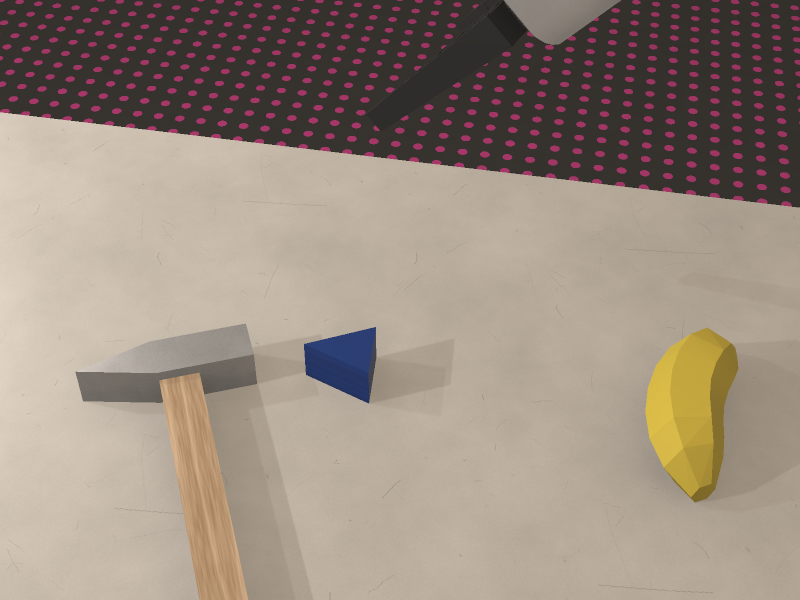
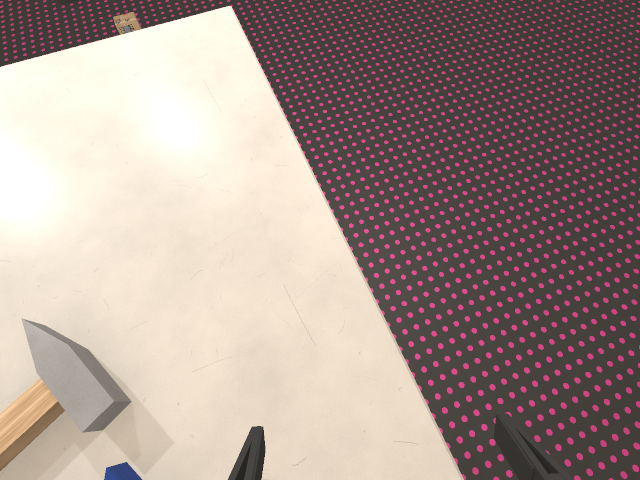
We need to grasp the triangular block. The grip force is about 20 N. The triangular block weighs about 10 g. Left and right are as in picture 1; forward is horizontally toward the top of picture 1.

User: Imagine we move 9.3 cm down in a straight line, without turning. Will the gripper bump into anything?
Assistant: Yes
